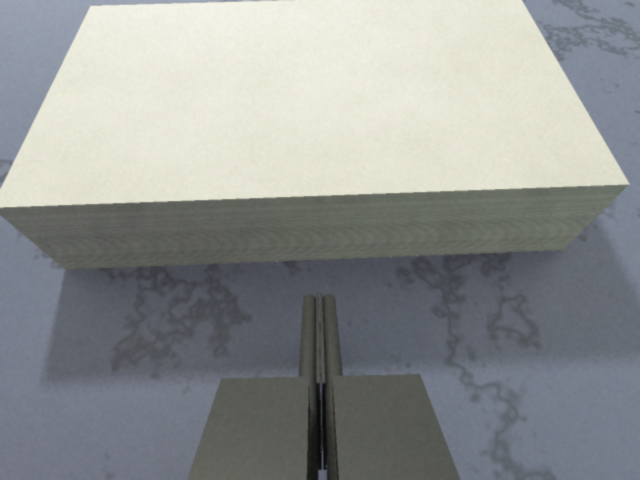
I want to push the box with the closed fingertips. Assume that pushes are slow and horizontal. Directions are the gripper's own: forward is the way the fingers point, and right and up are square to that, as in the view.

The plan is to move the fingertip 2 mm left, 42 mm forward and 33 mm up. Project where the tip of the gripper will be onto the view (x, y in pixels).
[309, 169]

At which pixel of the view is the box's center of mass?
[310, 119]

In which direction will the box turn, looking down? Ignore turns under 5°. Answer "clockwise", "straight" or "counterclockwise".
straight

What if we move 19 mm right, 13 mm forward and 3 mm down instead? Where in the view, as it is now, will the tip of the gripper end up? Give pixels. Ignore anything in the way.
[386, 312]
